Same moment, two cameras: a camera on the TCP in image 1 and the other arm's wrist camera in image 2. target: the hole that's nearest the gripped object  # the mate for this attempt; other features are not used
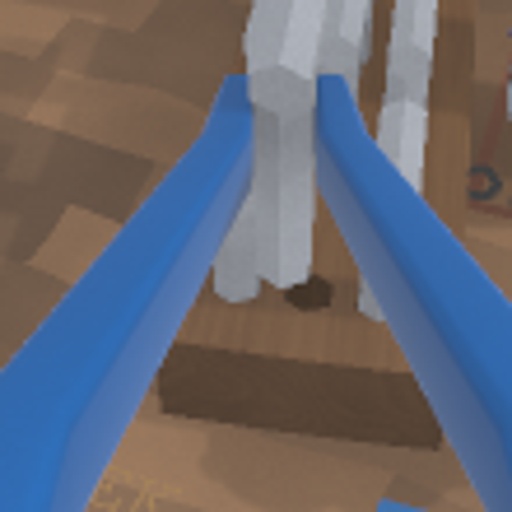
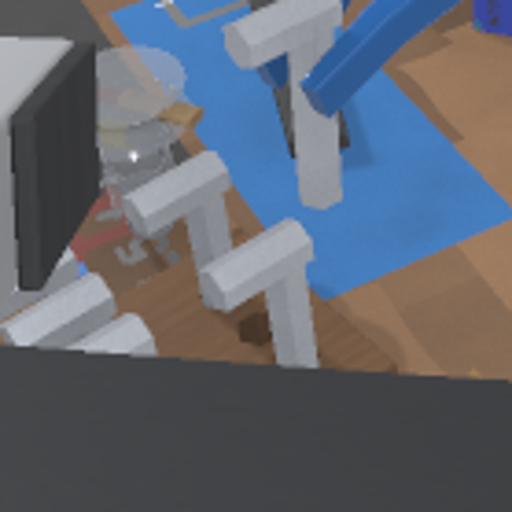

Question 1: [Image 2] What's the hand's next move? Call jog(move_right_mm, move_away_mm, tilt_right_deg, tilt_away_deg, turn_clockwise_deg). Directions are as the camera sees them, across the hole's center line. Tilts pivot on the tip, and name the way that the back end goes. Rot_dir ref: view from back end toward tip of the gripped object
jog(-15.9, -6.7, -2, 0, 0)
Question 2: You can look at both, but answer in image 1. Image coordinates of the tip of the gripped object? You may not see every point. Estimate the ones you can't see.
(284, 268)
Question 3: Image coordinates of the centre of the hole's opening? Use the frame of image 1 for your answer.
(308, 292)
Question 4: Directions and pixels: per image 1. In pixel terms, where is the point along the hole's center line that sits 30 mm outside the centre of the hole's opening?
(315, 178)
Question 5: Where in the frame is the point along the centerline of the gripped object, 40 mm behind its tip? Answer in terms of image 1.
(284, 81)
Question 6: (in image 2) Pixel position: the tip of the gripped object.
(320, 196)
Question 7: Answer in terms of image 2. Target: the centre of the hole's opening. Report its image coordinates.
(258, 328)
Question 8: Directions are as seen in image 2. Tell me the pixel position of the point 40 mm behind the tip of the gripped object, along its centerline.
(308, 26)
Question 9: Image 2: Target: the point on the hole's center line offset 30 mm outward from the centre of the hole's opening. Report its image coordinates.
(239, 221)
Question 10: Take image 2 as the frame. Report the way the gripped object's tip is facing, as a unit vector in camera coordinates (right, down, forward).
[0.05, 0.73, 0.68]
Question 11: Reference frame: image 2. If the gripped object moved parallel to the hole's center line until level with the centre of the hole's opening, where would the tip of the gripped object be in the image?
(332, 293)
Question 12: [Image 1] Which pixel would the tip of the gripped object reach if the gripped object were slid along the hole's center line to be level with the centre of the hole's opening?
(281, 366)
